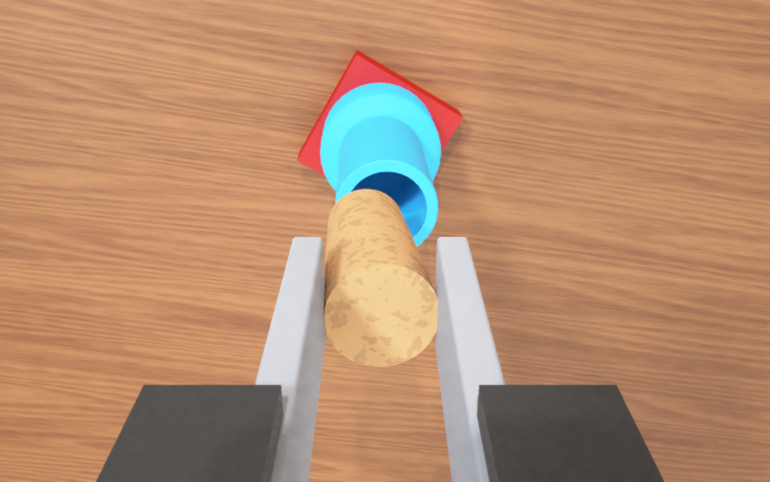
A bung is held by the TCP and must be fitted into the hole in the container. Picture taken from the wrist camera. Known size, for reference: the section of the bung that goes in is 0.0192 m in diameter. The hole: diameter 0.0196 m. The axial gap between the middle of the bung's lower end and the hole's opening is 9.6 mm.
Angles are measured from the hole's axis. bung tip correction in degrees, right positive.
3

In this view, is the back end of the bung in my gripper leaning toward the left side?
No

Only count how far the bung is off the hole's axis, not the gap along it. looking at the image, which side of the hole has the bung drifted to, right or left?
left

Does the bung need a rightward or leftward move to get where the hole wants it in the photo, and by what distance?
Rightward, 5.2 mm
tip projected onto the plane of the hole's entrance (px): (365, 209)
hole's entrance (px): (386, 210)
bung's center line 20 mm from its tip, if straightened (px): (366, 262)
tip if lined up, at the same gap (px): (388, 225)

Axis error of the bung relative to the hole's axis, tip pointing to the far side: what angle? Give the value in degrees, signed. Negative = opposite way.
0
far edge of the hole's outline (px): (388, 246)
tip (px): (365, 224)
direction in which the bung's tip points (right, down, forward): [-0.09, -0.40, 0.91]
